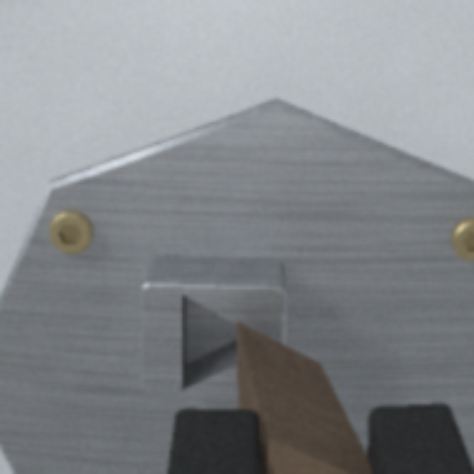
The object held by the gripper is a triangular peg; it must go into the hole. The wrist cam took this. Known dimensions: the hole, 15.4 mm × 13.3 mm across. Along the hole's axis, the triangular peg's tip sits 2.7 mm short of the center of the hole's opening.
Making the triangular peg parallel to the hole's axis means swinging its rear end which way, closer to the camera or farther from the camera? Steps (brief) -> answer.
If it were straight, the triangular peg would be seen about 24° from end-on
It's seen about 19° from end-on
Its rear end leans 24 - 19 = 5° closer to the camera, so its leading end points farther from the camera
Answer: farther
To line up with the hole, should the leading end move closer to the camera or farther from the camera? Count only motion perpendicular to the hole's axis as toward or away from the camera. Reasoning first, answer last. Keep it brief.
Leading end at x=264, y=364, hole at x=212, y=344
Gap along the axis ≈ 2.7 mm
Pushed straight in, it lands at x=264, y=356
Its miss has a component of 10.9 px farther from the camera
Scale that way ≈ 6.25 px/mm
Offset = 10.9 / 6.25 = 1.7 mm
Answer: closer
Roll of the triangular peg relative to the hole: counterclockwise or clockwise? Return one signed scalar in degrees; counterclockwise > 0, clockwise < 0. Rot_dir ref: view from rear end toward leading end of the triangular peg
1
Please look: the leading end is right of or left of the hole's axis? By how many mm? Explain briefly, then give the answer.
Leading end at x=264, y=364, hole at x=212, y=344
Gap along the axis ≈ 2.7 mm
Pushed straight in, it lands at x=264, y=356
Its miss has a component of 52.0 px right
Scale that way ≈ 7.02 px/mm
Offset = 52.0 / 7.02 = 7.4 mm
Answer: 7.4 mm right
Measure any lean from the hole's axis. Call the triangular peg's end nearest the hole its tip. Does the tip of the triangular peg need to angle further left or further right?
Further right
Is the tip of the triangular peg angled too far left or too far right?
Too far left
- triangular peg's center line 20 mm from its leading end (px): x=280, y=412
